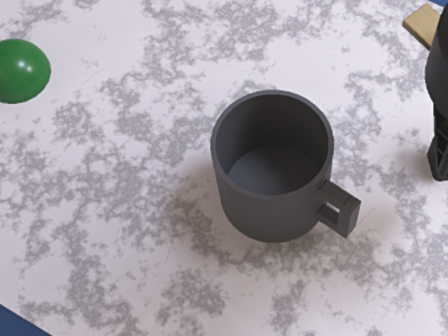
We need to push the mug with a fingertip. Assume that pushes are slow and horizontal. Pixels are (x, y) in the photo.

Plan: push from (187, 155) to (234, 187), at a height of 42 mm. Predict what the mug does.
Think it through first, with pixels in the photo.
In the photo, it goes mostly right.
The center of mass is at (280, 177). Projected to the push's height, it's at (279, 173).
The push's line passes below the center of mass.
Pushing right, below the center of mass, turns it counterclockwise.
Answer: It slides, and turns counterclockwise by about 25° (seen from above).
